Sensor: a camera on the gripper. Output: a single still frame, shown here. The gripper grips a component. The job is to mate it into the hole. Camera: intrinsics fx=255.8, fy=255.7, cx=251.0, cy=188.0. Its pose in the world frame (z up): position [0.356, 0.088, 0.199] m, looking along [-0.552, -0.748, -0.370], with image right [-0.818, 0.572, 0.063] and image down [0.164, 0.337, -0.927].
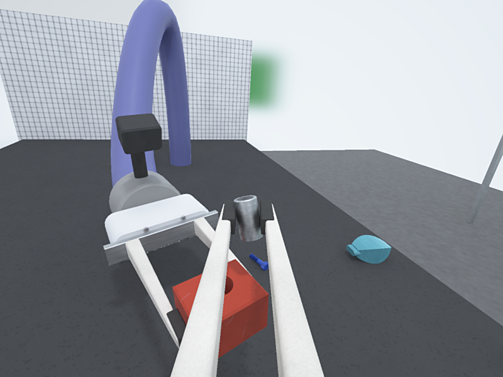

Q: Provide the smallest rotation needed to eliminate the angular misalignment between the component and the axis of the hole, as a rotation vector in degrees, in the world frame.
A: [-19, 1, 2]

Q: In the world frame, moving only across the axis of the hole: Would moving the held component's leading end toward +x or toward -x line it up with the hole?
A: +x

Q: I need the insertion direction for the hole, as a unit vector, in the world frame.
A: [-0.08, -0.02, -1.00]

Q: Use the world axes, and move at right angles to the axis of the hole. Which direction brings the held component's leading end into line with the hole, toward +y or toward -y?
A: -y

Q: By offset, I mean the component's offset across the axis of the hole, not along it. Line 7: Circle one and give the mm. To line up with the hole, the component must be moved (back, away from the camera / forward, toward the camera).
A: Forward, toward the camera, 8.5 mm

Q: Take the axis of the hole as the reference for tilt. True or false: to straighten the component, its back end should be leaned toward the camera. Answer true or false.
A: true

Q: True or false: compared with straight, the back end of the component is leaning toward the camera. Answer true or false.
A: false

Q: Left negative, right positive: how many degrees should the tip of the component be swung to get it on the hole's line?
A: -9°
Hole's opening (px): (219, 285)
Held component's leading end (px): (251, 236)
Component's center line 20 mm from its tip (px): (246, 204)
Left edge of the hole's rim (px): (206, 285)
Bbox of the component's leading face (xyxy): [240, 232, 263, 241]
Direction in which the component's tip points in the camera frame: [0.17, 0.97, 0.17]
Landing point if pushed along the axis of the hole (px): (251, 273)
